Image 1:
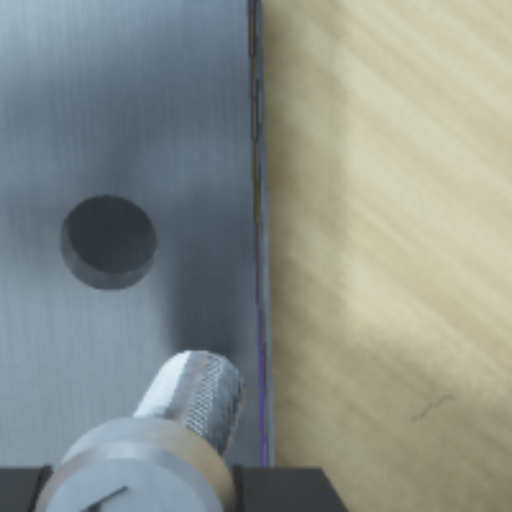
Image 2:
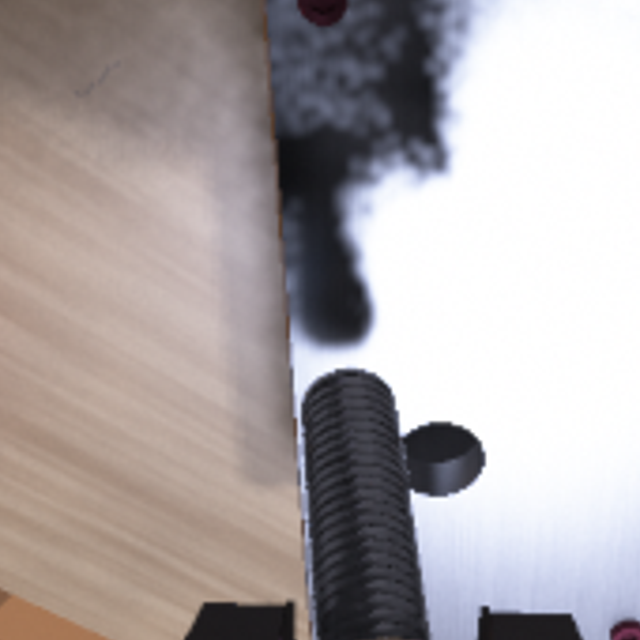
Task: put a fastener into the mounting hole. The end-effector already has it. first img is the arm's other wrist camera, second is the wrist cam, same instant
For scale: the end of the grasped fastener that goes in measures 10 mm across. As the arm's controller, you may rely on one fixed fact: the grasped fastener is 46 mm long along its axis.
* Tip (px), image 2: (348, 403)
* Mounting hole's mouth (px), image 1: (108, 243)
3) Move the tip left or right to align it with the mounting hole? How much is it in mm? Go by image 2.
9.5 mm right
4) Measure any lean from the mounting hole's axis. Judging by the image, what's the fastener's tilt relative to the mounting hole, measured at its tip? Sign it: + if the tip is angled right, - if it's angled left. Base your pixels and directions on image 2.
-4°
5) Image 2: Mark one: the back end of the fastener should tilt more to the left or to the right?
left
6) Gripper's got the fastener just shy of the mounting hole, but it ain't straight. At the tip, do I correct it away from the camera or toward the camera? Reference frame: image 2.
Away
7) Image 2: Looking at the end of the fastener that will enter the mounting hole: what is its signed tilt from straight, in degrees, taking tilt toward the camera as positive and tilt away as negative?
6°
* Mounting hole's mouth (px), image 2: (439, 459)
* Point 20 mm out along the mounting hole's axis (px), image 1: (87, 297)
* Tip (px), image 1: (199, 394)
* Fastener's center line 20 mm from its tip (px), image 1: (174, 446)
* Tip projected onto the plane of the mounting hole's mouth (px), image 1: (203, 364)
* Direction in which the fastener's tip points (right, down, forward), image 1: [0.11, -0.30, 0.95]
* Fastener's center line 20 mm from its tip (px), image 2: (363, 544)
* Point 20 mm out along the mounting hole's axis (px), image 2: (447, 575)
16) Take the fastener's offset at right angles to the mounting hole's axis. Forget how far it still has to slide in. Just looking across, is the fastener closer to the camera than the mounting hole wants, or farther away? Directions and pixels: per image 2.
closer
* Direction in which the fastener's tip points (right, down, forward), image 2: [-0.08, -0.74, 0.66]
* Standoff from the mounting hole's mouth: 9.4 mm
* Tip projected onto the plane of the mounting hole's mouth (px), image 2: (349, 354)
